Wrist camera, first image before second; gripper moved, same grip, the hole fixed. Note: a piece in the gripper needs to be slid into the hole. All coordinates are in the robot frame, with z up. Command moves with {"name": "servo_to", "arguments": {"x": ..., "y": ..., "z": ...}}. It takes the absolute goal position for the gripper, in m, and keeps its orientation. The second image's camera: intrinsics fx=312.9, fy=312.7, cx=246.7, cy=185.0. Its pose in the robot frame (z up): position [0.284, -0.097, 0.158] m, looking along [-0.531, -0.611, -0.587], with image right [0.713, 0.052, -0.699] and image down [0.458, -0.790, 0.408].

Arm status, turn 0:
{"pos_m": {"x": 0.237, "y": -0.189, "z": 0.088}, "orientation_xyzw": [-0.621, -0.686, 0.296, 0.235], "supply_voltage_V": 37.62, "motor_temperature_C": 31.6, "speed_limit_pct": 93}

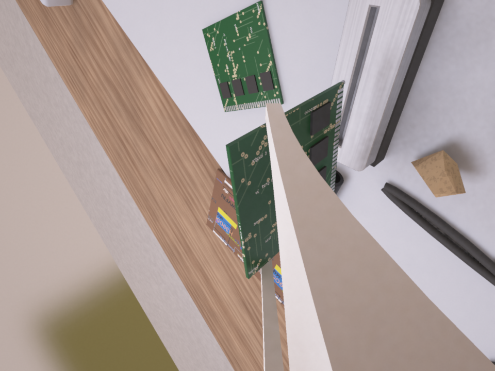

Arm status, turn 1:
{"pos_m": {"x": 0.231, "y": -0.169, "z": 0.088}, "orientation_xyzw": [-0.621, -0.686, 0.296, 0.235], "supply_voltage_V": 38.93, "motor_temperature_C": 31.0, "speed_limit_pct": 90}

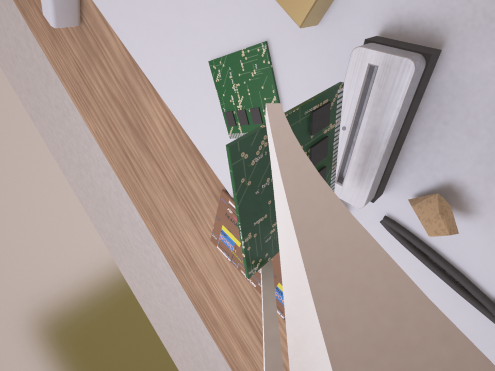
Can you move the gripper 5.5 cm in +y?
{"name": "servo_to", "arguments": {"x": 0.231, "y": -0.114, "z": 0.088}}
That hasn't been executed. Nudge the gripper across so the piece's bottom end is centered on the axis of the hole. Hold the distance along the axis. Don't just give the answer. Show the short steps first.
Now at {"x": 0.231, "y": -0.169, "z": 0.088}
Move by {"x": -0.002, "y": 0.001, "z": 0.000}
x: 0.231 - 0.002 = 0.229
y: -0.169 + 0.001 = -0.168
z: 0.088 + 0.000 = 0.088
So: {"name": "servo_to", "arguments": {"x": 0.229, "y": -0.168, "z": 0.088}}
